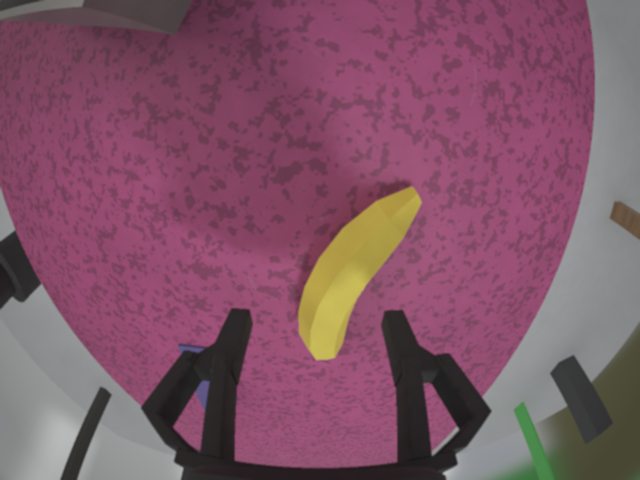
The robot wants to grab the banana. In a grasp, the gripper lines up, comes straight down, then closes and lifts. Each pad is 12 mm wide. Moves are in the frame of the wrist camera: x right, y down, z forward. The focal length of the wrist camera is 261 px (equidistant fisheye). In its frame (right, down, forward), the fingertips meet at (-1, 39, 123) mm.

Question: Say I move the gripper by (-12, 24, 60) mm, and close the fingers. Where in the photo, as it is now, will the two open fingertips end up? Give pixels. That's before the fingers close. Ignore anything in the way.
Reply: (258, 324) and (346, 326)

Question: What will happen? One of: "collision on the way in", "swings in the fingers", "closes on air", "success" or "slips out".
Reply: success
